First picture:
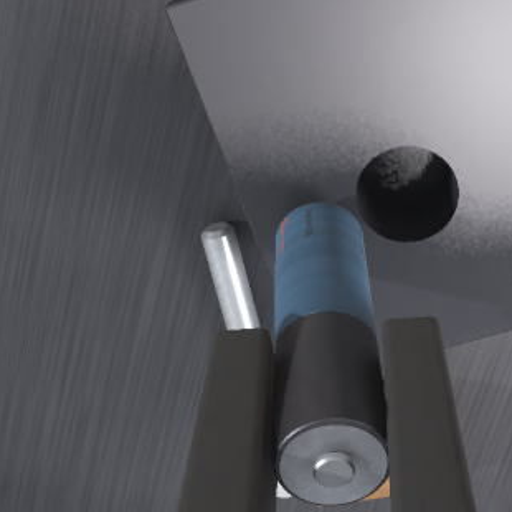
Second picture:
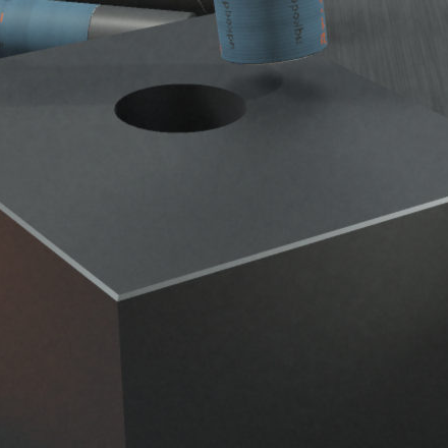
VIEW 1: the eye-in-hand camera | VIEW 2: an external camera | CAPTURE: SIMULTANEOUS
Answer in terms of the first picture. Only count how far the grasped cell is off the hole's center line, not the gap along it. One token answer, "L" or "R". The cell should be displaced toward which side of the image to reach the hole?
R
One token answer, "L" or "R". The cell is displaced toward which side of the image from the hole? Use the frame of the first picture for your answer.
L
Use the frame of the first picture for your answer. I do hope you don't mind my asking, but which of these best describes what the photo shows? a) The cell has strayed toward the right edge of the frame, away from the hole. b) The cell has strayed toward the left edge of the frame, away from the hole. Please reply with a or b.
b
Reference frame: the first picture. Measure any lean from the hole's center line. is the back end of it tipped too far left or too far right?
right
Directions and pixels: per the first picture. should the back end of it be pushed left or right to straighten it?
left
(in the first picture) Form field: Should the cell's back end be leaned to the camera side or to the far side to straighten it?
The back end should be leaned 9° to the camera side.
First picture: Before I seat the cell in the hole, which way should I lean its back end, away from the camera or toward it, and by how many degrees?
Toward the camera, by 9 degrees.
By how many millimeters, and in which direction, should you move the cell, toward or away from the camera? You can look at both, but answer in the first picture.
6.5 mm toward the camera
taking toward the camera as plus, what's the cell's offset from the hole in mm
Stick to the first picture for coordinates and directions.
-6.5 mm
